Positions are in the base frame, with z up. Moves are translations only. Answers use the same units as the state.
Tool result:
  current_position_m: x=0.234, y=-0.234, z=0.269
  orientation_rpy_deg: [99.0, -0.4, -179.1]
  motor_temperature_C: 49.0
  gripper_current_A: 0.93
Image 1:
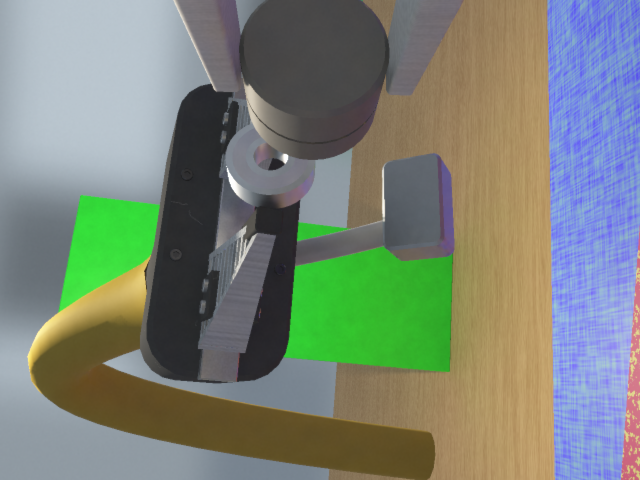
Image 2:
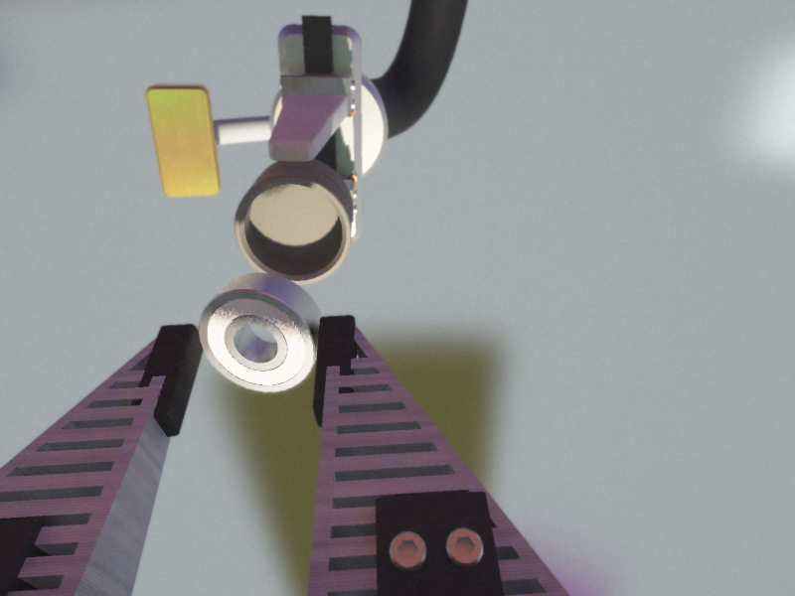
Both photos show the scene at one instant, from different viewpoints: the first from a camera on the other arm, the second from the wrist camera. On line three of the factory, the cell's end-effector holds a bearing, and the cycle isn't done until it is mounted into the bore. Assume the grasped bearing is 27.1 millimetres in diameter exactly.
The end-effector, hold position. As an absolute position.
x=0.234, y=-0.234, z=0.269
